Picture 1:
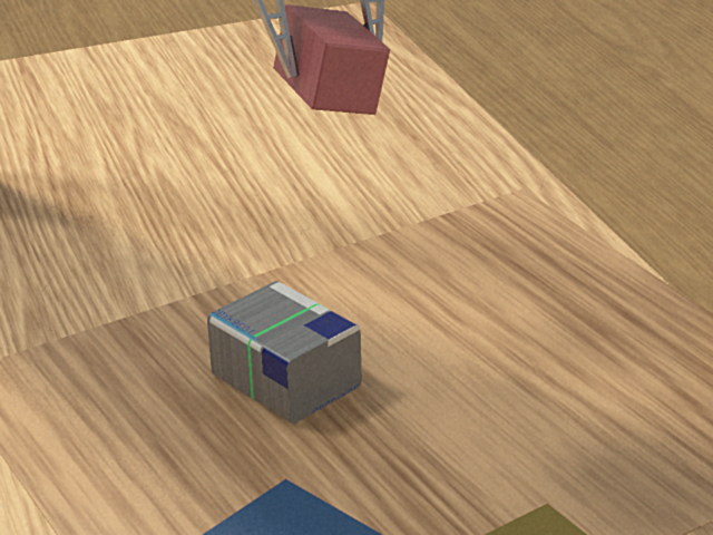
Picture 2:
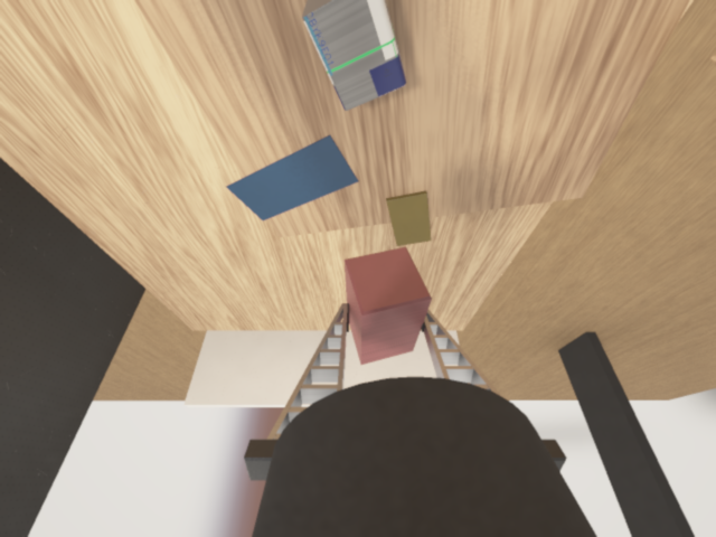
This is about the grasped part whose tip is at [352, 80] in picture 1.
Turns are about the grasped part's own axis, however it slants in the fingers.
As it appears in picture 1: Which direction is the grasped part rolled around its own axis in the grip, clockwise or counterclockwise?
Clockwise
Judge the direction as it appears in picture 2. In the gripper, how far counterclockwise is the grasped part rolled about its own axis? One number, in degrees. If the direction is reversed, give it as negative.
15.2
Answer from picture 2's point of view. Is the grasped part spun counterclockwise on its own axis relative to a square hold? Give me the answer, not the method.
Yes
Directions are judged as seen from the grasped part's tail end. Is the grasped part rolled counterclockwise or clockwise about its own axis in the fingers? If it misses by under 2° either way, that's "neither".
Counterclockwise
